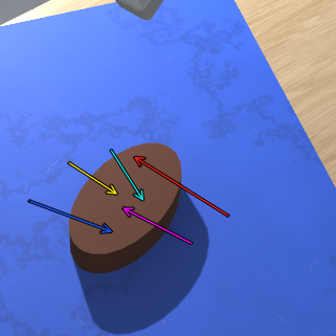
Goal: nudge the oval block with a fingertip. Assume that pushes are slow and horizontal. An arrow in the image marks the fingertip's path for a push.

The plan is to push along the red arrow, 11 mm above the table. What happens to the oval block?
It slides, and turns counterclockwise by about 40° (seen from above).
